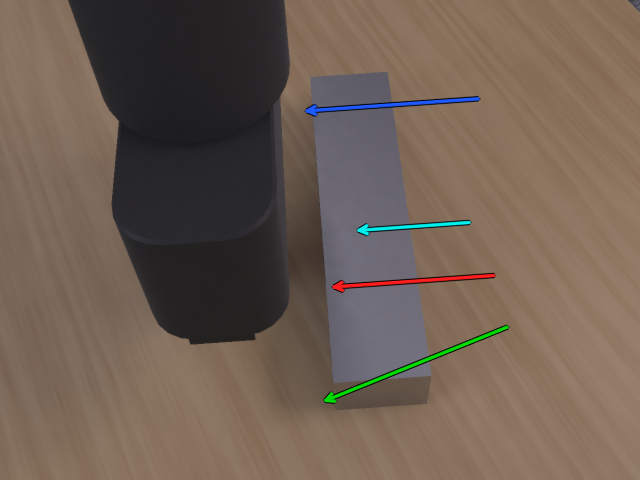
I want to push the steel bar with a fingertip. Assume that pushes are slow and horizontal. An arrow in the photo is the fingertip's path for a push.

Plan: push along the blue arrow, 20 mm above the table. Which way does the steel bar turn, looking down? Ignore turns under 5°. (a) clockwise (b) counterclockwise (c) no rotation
b
